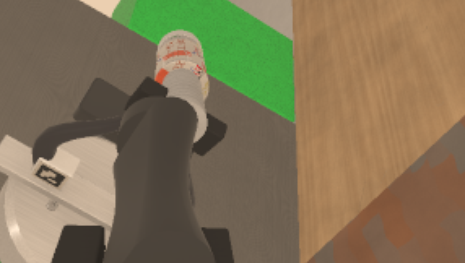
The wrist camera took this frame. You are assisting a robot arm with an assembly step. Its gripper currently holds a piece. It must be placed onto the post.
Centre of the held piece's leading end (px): [156, 129]
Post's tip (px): [183, 123]
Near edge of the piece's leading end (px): [156, 96]
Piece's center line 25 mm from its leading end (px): [153, 161]
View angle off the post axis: 21°
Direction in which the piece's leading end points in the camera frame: [0.01, -0.33, 0.94]
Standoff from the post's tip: 0.2 mm
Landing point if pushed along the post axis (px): [156, 129]
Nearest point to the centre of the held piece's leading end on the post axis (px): [183, 123]
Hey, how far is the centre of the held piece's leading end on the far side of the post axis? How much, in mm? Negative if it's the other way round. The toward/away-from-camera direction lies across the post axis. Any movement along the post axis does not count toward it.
2.6
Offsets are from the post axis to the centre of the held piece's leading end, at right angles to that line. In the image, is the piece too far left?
Yes
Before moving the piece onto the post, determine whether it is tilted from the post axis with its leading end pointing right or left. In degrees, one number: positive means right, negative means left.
0
